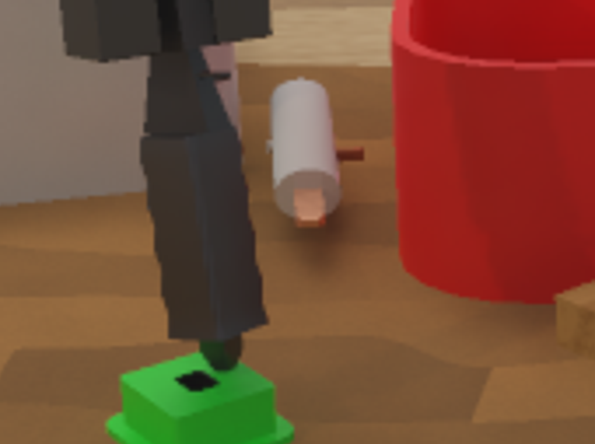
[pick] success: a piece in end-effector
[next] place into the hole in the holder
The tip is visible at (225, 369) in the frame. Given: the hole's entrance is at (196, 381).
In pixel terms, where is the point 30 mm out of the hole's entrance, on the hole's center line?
(179, 146)

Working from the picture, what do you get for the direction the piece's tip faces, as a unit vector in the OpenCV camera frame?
[0.12, 0.99, 0.12]

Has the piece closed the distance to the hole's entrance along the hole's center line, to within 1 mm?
yes

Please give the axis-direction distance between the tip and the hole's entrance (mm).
0.4

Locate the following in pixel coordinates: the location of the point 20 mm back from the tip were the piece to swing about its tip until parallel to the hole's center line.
(214, 216)

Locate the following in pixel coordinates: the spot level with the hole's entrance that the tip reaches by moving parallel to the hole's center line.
(225, 372)

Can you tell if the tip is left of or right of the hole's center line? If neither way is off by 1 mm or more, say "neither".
right

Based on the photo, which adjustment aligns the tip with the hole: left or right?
left

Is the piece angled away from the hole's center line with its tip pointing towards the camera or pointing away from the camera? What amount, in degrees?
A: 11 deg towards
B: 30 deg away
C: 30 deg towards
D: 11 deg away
A

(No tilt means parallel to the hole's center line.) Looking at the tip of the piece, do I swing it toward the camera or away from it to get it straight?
Away

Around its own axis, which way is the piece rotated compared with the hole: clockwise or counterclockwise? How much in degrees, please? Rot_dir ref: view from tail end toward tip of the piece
Can't tell exactly from this view: probably between 11 deg clockwise and 29 deg counterclockwise. I'd look again from closer, or from another side.
